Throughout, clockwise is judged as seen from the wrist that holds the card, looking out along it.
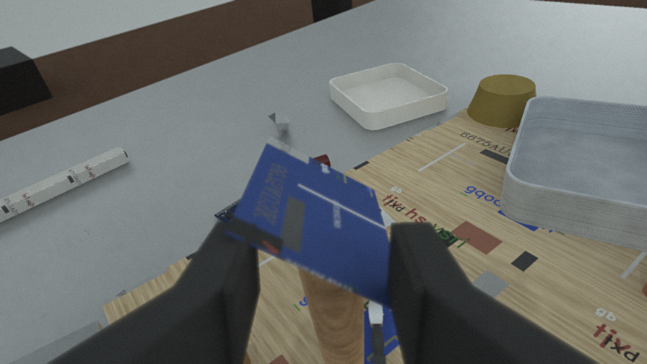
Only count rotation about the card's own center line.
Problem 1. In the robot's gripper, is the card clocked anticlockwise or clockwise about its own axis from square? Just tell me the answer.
clockwise
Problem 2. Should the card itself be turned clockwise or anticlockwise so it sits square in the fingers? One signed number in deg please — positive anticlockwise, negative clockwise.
29
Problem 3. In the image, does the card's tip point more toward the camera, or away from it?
away
